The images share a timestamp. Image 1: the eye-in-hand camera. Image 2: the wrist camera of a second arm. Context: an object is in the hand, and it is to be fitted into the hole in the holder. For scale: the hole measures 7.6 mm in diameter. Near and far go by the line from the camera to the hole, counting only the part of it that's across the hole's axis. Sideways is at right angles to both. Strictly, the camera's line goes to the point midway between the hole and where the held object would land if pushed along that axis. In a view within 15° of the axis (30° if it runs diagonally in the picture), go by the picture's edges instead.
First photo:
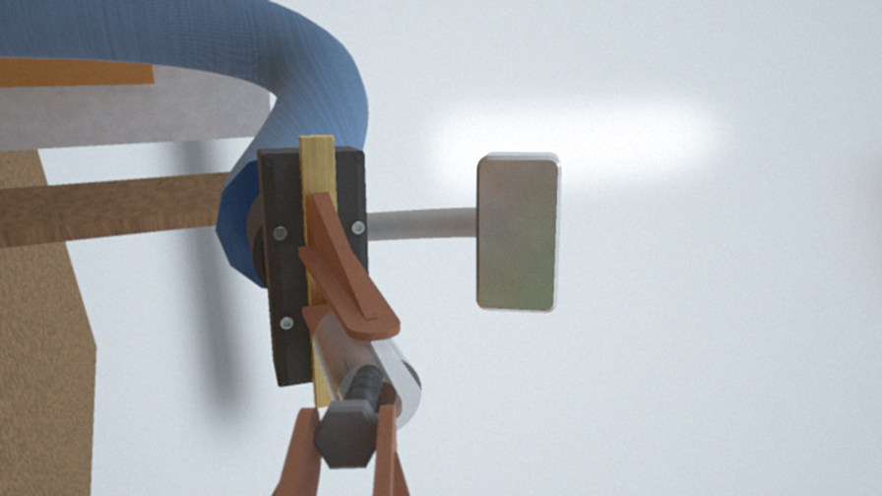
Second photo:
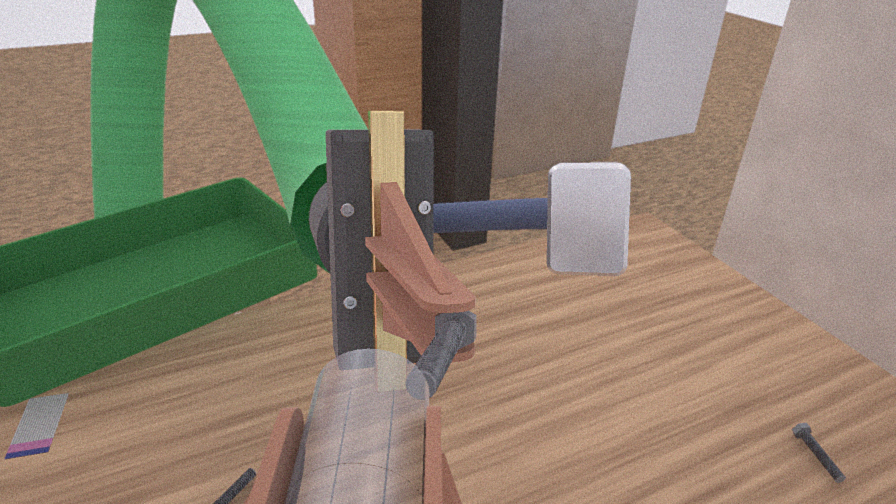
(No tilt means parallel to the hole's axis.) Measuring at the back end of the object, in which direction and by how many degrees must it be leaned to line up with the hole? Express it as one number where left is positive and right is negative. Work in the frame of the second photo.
+14°
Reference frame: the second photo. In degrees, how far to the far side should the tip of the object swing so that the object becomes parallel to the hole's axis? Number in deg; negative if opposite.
17
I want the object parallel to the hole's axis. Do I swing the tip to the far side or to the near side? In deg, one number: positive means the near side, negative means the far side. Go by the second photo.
-17
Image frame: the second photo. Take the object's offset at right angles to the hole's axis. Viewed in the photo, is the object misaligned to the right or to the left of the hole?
Right
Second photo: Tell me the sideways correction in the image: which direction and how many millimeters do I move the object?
Left, 8 mm
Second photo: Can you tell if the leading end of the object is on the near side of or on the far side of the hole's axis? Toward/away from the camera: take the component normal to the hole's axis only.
Far side
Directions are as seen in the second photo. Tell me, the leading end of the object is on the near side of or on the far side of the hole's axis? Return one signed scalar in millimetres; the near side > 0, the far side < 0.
-3
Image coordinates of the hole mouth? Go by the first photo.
[379, 397]
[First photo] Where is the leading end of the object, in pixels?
[369, 377]
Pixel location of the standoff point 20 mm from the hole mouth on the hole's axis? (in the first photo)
[405, 445]
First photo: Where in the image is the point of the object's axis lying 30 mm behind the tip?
[351, 425]
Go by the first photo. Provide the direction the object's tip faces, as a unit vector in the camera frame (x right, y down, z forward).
[-0.03, -0.03, 1.00]
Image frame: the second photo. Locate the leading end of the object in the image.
[420, 385]
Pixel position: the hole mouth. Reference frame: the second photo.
[372, 393]
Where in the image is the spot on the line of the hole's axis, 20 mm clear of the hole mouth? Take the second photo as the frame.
[381, 324]
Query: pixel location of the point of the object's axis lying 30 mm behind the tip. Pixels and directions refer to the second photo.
[452, 332]
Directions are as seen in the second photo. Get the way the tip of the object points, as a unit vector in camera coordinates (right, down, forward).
[-0.20, 0.19, -0.96]
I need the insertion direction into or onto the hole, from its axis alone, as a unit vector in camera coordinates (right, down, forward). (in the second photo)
[0.02, 0.49, -0.87]
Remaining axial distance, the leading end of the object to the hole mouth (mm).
6 mm
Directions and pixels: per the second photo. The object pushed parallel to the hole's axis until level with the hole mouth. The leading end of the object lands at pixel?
[419, 408]
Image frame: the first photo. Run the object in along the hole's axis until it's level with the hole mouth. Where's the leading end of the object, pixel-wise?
[363, 366]
